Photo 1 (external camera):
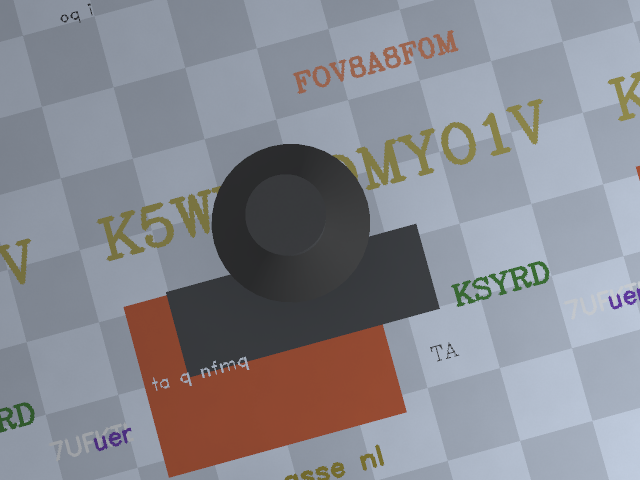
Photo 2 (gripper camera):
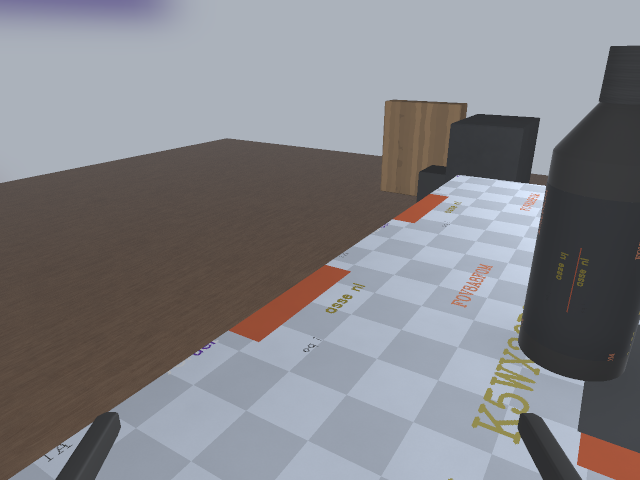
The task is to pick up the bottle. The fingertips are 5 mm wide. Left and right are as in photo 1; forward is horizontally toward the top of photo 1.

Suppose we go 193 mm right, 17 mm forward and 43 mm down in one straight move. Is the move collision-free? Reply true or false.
true
